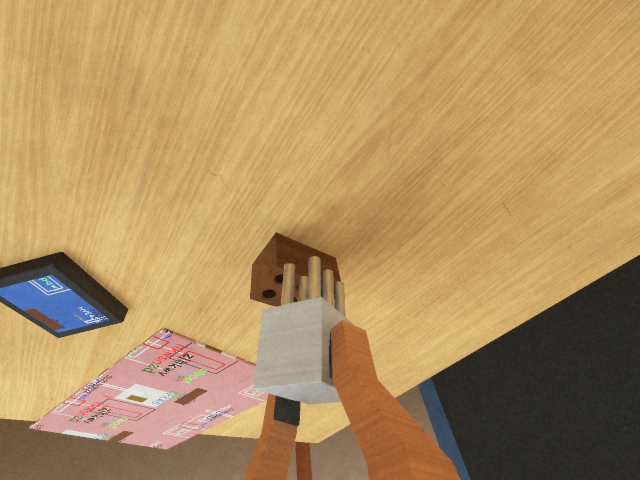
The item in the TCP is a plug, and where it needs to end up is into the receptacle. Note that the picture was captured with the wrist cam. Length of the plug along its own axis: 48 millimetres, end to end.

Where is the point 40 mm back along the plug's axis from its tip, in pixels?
[314, 370]
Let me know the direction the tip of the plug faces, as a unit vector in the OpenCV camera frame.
[0.00, -0.81, 0.58]
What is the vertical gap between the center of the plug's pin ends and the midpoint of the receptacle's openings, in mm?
3.6 mm
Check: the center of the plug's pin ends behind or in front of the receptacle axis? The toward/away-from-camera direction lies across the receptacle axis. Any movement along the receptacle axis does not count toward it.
in front
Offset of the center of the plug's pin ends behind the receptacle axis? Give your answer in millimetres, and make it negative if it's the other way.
-16.8
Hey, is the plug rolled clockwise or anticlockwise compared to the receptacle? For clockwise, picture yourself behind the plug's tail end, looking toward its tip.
clockwise
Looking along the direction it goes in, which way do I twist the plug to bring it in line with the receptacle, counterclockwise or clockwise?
Twist it 26.7° counterclockwise.
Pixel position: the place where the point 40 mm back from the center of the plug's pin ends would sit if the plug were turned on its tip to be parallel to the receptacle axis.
[327, 361]
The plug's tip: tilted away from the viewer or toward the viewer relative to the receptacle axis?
toward
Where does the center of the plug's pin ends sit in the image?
[315, 275]
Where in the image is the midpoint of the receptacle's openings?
[297, 295]
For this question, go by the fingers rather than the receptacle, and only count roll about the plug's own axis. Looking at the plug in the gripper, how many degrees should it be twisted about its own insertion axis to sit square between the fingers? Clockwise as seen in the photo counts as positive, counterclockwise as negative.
-26.5°
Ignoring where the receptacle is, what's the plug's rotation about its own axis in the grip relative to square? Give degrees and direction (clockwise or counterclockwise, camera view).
26.5° clockwise
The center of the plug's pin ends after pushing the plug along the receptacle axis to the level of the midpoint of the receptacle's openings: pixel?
[314, 269]
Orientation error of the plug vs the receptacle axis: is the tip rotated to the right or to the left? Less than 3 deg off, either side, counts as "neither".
right
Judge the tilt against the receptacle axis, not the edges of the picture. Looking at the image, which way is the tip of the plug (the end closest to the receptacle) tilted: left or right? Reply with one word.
right
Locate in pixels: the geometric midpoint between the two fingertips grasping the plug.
[313, 358]
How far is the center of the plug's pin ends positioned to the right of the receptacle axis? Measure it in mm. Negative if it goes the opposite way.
9.5
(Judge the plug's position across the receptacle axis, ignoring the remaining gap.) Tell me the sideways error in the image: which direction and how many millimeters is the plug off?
Right, 9.5 mm
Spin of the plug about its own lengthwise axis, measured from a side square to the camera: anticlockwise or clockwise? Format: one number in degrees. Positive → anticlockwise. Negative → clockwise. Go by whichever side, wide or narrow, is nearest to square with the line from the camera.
28.6
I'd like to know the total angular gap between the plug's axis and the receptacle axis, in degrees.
14.4 deg
